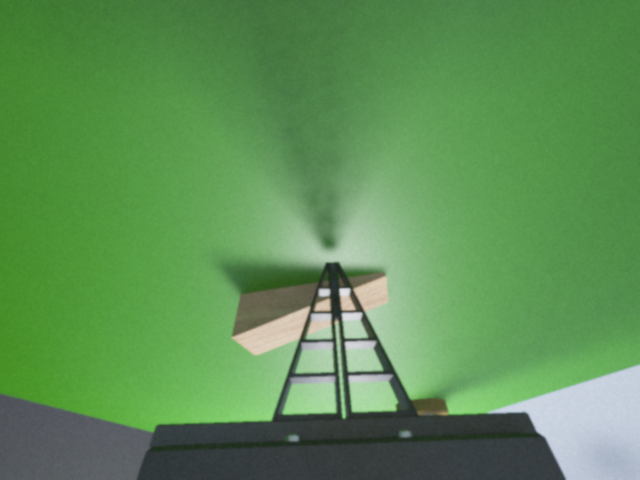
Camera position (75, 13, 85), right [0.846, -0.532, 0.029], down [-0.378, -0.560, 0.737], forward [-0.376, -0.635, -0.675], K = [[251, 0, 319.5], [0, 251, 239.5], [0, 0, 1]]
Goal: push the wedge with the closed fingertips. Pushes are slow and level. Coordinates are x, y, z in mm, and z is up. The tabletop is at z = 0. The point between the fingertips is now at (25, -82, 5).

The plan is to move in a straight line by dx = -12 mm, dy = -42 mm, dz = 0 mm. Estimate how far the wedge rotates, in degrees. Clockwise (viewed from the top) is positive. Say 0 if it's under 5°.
26

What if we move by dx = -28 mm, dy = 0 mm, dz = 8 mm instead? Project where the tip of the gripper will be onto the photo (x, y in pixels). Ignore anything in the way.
(289, 293)
